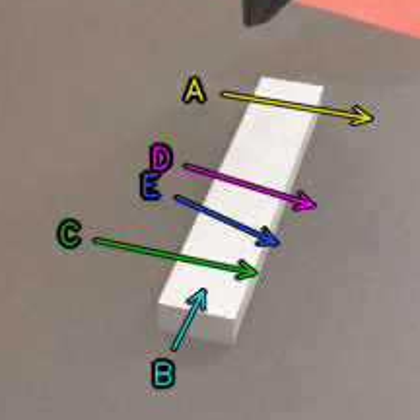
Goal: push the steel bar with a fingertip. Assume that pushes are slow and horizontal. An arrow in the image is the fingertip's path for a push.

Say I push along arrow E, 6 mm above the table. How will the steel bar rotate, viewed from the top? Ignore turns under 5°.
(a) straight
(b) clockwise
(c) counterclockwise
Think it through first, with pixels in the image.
The push goes from (176, 197) to (275, 242).
In the image, it goes mostly right.
The center of mass is at (249, 194).
The push's line passes below the center of mass.
Pushing right, below the center of mass, turns it counterclockwise.
Answer: c
